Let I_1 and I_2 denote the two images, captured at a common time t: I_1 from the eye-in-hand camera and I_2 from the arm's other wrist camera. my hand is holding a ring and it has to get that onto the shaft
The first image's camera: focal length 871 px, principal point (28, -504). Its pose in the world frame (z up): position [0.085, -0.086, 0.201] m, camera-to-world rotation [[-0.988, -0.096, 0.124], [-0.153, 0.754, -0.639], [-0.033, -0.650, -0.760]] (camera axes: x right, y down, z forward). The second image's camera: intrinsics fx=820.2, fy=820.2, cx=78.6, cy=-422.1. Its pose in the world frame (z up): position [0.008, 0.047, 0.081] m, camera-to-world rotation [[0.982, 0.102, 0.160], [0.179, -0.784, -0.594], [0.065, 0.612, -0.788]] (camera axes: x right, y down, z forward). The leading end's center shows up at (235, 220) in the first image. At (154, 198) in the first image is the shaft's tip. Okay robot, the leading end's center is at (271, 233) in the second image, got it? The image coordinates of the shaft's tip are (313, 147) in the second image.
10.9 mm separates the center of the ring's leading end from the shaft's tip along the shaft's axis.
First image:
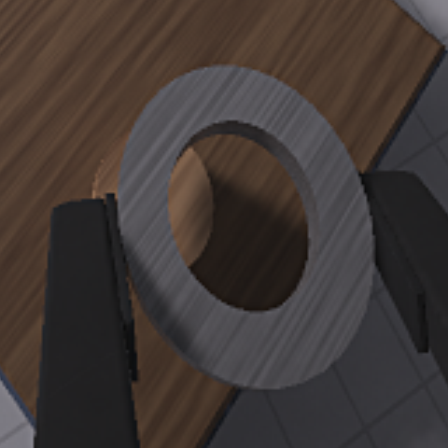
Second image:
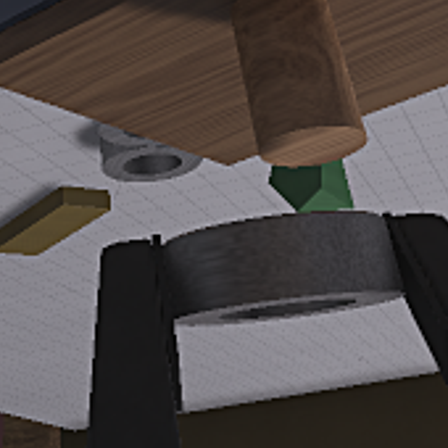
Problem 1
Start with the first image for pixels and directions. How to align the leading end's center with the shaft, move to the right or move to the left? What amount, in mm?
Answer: 9.8 mm left

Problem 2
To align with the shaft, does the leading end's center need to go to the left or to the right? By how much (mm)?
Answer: 9.8 mm left

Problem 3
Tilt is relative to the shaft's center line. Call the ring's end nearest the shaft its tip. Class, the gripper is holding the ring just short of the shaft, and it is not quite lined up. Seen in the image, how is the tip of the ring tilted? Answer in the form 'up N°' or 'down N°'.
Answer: down 6°

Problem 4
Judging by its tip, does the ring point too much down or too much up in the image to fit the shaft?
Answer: down

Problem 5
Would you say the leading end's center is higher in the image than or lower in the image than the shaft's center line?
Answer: Lower

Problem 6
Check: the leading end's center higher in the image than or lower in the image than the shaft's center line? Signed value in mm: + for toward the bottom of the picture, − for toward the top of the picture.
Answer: 2.6

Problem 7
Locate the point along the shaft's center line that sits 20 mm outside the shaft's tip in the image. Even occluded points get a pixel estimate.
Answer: (166, 192)

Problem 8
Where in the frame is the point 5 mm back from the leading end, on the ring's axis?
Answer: (240, 214)

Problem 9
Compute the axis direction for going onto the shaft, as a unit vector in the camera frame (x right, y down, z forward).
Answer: [0.03, 0.65, 0.76]

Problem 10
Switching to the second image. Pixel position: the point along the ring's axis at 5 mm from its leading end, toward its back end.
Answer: (280, 279)

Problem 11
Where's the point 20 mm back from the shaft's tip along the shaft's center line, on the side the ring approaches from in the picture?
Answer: (355, 316)

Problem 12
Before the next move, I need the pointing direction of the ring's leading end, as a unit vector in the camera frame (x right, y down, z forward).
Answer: [-0.08, -0.69, 0.72]

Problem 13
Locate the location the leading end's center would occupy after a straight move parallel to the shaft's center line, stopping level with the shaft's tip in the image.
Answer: (254, 145)

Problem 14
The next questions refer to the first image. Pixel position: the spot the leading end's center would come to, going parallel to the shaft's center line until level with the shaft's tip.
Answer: (224, 221)
